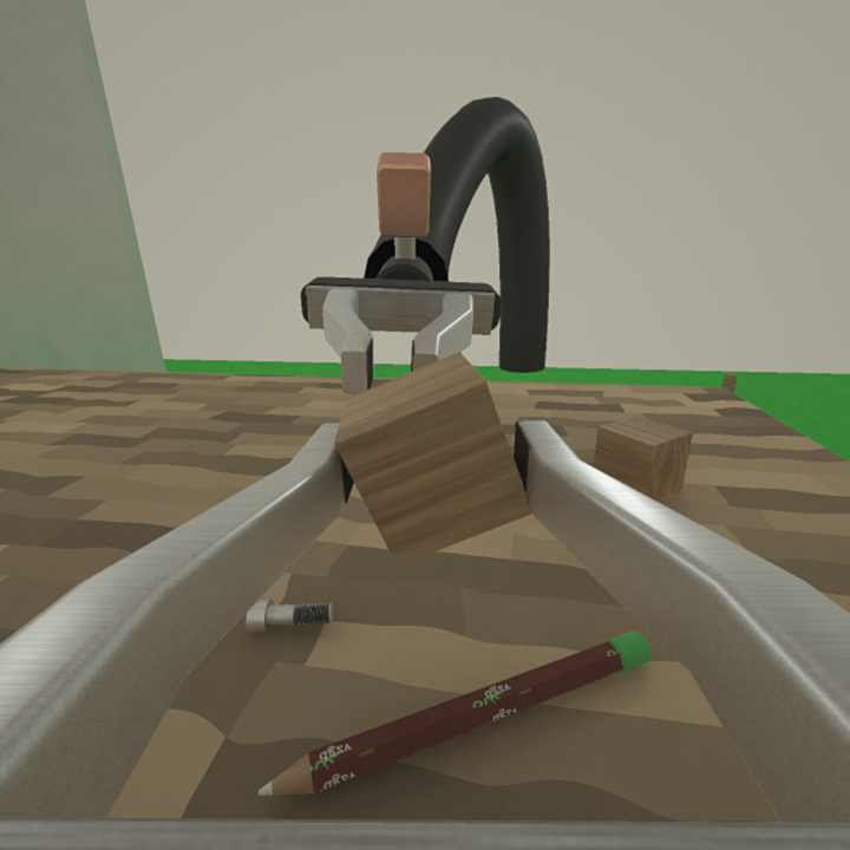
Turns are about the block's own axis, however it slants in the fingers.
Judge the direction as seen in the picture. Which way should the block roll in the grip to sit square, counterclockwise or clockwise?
clockwise
